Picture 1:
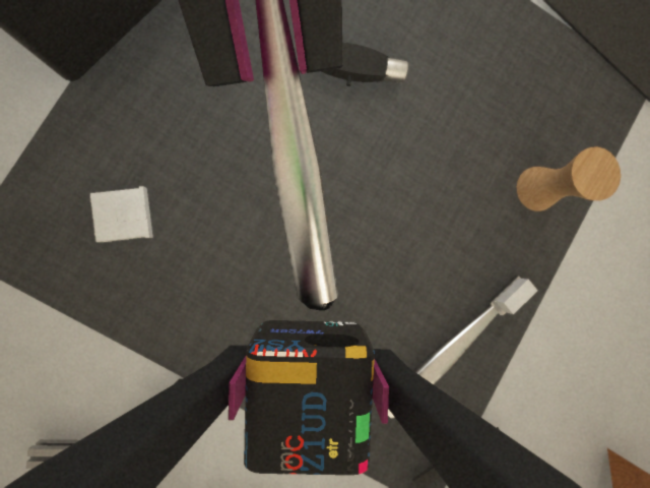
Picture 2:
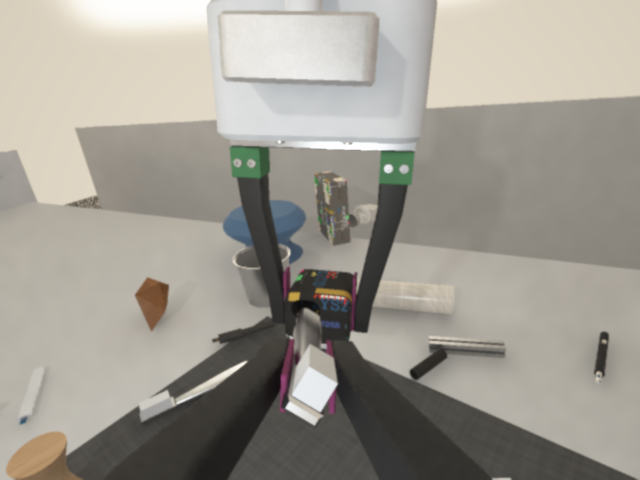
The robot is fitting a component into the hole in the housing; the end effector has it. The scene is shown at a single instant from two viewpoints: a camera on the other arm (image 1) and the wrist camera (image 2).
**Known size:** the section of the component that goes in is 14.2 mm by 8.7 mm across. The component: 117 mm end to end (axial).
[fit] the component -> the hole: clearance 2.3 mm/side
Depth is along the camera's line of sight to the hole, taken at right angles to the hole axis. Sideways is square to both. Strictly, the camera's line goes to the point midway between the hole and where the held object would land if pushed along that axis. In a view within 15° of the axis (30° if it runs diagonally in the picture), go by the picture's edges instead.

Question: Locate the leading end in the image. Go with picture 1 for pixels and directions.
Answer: (319, 305)
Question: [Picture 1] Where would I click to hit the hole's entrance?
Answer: (331, 340)
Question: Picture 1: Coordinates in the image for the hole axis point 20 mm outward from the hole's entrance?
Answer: (334, 281)
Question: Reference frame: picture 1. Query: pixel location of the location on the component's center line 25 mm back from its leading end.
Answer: (307, 235)
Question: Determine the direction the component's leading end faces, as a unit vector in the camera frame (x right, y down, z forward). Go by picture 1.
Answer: [0.13, 0.92, 0.37]
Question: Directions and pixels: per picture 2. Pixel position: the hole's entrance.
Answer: (305, 309)
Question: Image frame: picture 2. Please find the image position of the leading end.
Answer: (309, 316)
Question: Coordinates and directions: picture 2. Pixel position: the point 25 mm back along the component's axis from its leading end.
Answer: (308, 327)
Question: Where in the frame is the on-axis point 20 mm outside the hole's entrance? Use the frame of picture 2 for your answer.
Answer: (298, 326)
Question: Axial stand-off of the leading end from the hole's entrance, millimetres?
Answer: 12 mm
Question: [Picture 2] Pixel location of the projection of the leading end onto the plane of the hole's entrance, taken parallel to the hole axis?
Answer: (313, 306)
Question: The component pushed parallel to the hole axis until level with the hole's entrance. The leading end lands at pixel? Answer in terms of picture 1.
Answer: (317, 342)
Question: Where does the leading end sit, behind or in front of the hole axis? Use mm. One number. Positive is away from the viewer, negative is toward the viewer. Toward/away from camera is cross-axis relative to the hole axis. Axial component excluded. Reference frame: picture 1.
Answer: -3
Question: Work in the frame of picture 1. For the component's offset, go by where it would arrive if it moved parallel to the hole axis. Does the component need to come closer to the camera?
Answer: No.
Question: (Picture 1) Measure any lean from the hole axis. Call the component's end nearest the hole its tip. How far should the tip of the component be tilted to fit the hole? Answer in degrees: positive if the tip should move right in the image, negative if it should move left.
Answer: -9°
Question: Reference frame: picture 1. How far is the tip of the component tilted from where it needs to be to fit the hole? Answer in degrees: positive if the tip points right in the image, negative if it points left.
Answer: +9°
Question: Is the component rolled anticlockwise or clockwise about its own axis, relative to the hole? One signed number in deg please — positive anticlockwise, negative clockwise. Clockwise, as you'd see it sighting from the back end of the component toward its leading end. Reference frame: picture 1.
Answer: -29
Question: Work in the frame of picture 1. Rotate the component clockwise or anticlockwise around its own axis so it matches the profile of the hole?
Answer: Anticlockwise
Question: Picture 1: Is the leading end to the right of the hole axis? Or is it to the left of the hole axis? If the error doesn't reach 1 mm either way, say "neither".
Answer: Left
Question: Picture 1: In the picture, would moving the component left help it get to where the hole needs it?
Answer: No
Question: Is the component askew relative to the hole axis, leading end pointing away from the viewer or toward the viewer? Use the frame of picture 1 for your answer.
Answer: Away
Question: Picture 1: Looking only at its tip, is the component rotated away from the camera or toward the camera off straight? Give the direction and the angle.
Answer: Away from the camera, 18°
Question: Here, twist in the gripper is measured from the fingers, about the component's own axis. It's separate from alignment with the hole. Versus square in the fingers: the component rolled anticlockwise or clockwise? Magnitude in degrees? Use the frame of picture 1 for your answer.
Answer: 29° clockwise
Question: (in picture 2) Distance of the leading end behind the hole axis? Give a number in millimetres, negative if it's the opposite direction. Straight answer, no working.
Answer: -4
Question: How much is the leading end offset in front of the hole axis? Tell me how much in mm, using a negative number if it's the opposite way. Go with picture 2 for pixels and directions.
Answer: 4
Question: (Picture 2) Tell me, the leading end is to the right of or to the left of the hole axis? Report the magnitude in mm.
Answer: 4 mm right
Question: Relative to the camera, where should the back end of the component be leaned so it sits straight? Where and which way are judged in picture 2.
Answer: Away from the camera
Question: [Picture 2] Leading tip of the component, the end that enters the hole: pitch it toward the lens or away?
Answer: Toward the lens
